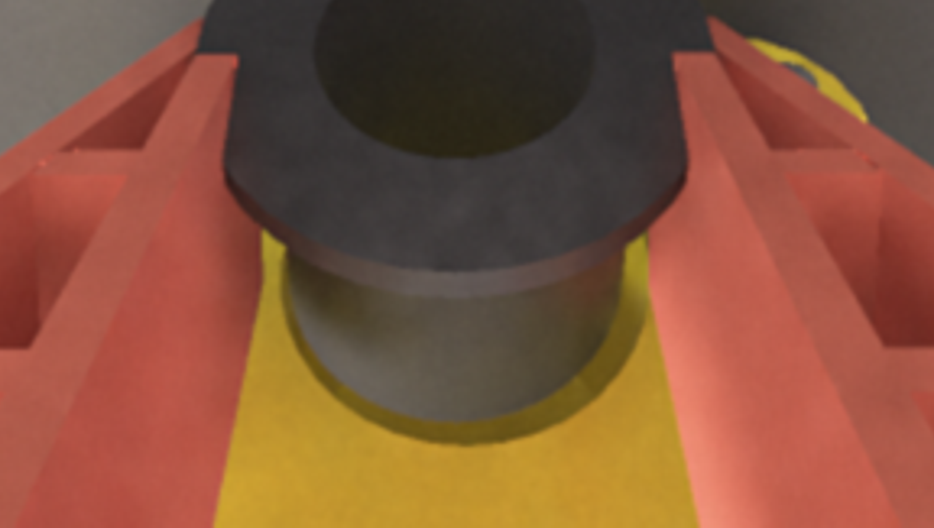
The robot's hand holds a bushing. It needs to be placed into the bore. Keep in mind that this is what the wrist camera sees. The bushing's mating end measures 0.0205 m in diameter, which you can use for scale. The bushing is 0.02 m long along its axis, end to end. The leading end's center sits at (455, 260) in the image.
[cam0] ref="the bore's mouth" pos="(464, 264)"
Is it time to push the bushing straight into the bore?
Yes. It's lined up and straight, so guide it straight in.
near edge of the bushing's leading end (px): (455, 421)
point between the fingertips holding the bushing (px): (455, 151)
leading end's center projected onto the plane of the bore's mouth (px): (455, 273)
